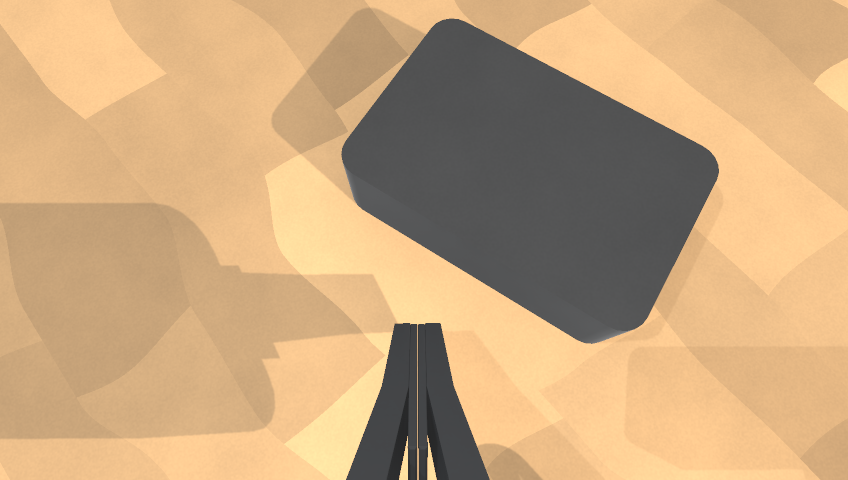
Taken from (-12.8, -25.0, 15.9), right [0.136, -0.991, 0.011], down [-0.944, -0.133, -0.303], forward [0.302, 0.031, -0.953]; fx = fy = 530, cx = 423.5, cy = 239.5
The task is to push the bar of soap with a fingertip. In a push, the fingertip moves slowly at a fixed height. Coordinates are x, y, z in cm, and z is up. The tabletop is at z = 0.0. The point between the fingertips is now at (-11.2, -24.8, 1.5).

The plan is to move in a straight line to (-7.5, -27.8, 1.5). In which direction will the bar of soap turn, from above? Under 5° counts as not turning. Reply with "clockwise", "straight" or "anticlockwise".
anticlockwise

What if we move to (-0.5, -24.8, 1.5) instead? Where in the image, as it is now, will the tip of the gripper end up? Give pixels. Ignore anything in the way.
(462, 19)

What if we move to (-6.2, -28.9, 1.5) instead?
(580, 194)

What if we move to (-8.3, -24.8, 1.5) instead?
(431, 244)

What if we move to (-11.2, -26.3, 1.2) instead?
(472, 351)

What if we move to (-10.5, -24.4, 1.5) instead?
(408, 318)

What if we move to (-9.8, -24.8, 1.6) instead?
(424, 292)
